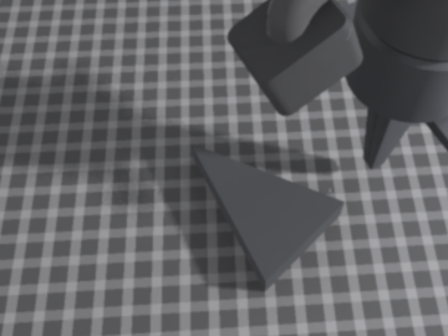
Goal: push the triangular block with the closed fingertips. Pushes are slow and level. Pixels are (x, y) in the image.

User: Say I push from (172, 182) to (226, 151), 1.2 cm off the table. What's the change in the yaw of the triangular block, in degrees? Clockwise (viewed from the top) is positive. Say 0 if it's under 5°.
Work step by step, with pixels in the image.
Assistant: In the image, it goes mostly right.
The center of mass is at (265, 212).
The push's line passes above the center of mass.
Pushing right, above the center of mass, turns it clockwise.
Answer: 22
